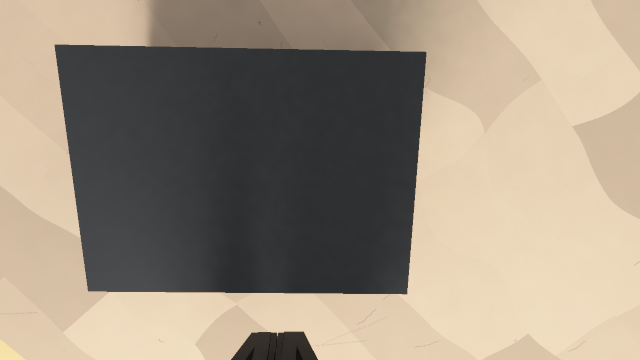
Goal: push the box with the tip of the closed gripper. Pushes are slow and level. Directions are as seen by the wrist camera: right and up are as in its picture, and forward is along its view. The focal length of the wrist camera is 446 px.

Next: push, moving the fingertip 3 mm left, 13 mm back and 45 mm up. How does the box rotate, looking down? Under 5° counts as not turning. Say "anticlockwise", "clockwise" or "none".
none

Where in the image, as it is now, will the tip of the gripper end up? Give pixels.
(259, 171)

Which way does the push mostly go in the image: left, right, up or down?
up

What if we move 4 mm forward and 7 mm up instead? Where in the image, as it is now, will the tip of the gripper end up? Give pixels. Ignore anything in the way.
(280, 320)

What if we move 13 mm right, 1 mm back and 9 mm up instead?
(329, 317)

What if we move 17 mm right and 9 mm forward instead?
(344, 340)
